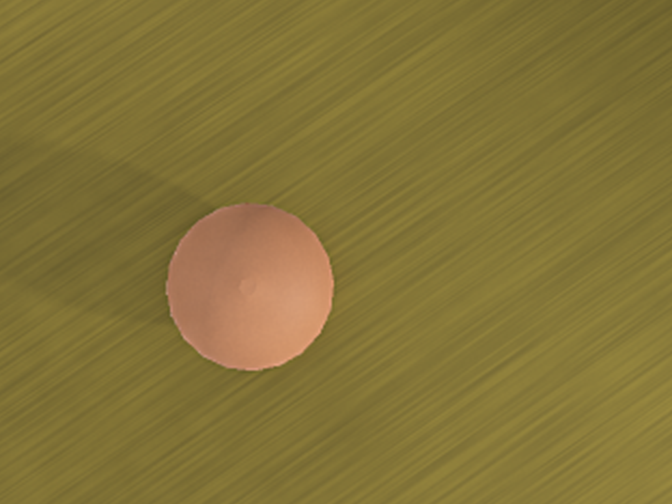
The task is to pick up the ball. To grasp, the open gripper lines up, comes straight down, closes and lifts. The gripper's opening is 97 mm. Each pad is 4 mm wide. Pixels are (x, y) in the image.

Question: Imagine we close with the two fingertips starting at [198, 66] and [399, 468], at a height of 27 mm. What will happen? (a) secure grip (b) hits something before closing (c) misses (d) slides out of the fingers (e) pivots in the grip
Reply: d
